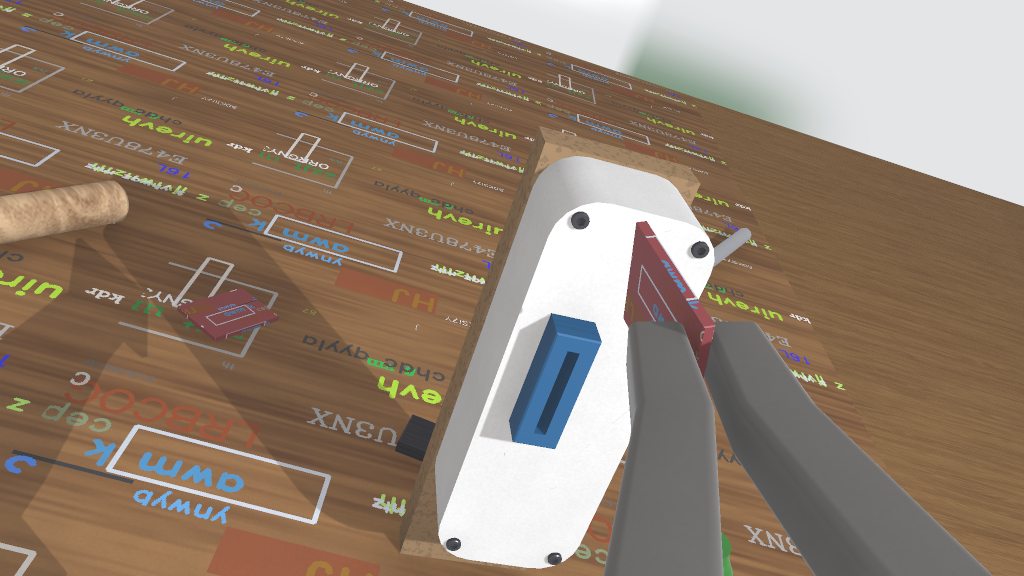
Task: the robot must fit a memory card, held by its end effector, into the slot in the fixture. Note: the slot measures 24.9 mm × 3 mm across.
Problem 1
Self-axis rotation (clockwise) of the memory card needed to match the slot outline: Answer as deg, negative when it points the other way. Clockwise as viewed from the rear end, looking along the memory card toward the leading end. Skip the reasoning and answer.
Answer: 18

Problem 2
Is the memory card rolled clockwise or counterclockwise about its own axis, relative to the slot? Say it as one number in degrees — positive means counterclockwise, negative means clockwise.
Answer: 18

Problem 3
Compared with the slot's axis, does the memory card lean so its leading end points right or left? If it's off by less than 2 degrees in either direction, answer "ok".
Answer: left

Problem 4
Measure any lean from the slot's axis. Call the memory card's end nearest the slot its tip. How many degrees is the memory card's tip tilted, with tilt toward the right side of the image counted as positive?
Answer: -5°

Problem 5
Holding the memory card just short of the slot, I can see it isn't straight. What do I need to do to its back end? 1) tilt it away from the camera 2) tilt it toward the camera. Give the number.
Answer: 2

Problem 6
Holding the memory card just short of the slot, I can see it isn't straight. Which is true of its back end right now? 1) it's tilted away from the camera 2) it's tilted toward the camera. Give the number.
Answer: 1

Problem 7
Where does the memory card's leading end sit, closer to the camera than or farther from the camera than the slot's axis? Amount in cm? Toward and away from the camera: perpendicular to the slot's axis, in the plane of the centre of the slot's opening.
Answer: 3.57 cm closer

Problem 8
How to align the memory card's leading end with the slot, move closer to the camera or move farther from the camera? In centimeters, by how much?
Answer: 3.57 cm farther
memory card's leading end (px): (634, 271)
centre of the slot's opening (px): (556, 394)
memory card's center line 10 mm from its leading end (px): (652, 301)
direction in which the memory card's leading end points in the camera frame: [-0.24, -0.60, 0.76]
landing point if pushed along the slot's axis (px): (618, 236)
